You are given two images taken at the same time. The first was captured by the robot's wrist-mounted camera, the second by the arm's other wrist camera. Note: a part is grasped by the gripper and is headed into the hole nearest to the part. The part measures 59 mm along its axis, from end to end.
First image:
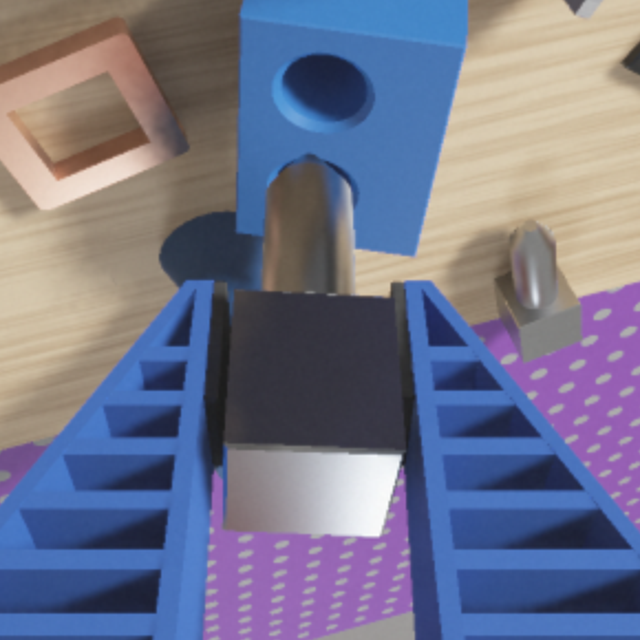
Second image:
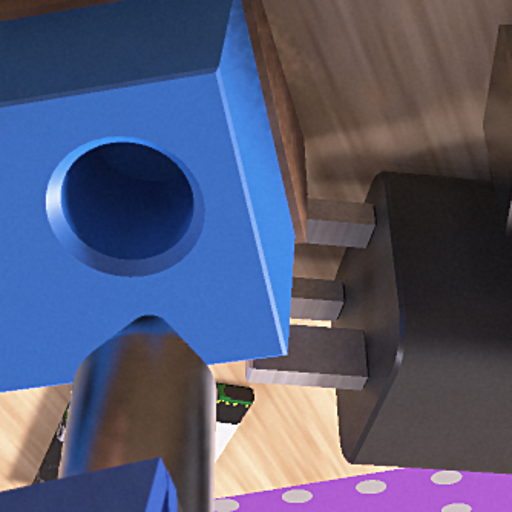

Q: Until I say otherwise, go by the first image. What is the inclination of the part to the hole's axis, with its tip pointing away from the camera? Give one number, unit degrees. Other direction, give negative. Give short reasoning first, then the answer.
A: If it were straight, the part would be seen about 44° from end-on
It's seen about 42° from end-on
Its rear end leans 44 - 42 = 2° towards the camera, so its tip points away from the camera
So: 2

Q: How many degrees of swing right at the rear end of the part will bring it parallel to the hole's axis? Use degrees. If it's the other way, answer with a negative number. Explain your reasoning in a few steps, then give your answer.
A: Tip at (308, 163)
50 mm back along its center line: (308, 429)
If it were straight, that would be at (260, 434)
The difference has a component of 45.8 px right
At about 7.88 px/mm, that's 45.8 / 7.88 = 5.8 mm
Its rear end leans asin(5.8 / 50) = 7° that way, so its tip points left
So: -7

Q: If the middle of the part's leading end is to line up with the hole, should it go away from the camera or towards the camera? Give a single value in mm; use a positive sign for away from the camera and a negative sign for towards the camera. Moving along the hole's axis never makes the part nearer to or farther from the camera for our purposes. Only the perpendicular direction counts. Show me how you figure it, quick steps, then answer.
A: The first image: tip at (308, 163), hole at (323, 94)
The second image: tip at (150, 331), hole at (125, 208)
Let g be the gap along the axis, d the offset away from the first image's camera, and s the offset to the right in the first image
s ≈ -0.4 mm
In the first image it looks 11.1 mm out along the axis: 0.65 g + 0.76 d = 11.1
In the second image it looks 5.8 mm across the axis (right is positive): -0.91 d + 0.42 s = 5.8
Solving: g = 24.7 mm, d = -6.6 mm
So: 6.6
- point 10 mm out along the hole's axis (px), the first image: (316, 131)
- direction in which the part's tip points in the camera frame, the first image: [0.00, -0.74, 0.67]
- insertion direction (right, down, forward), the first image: [0.12, -0.76, 0.64]
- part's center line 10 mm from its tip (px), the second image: (143, 407)
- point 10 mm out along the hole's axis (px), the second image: (111, 256)
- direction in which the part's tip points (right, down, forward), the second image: [0.00, -0.43, 0.90]
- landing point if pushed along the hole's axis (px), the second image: (179, 199)
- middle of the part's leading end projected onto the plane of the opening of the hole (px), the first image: (325, 65)

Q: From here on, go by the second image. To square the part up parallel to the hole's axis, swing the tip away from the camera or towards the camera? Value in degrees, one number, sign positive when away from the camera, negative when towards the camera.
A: 5

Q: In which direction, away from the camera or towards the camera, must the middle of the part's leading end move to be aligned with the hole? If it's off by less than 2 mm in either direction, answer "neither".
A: away
